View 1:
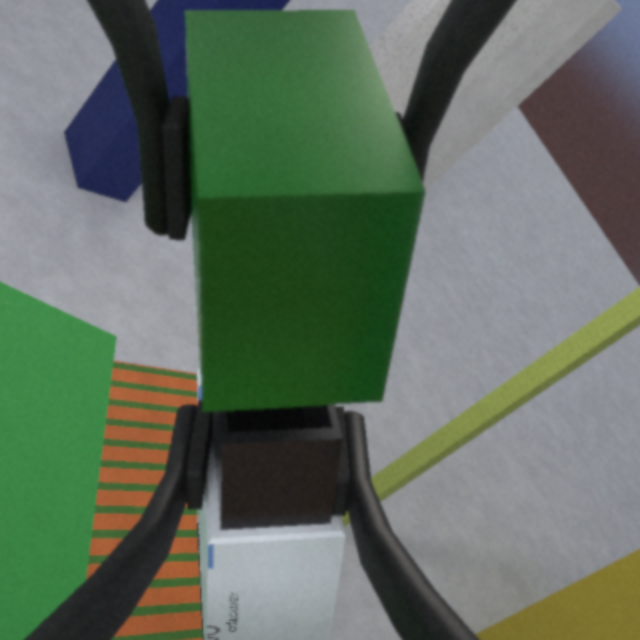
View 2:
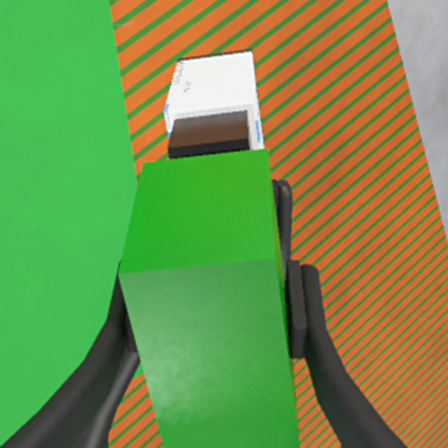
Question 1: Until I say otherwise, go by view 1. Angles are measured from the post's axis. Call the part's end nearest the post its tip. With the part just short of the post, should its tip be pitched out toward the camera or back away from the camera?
Out toward the camera
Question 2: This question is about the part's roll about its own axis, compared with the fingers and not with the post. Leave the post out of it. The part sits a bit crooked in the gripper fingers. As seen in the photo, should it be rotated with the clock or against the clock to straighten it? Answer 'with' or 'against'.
with
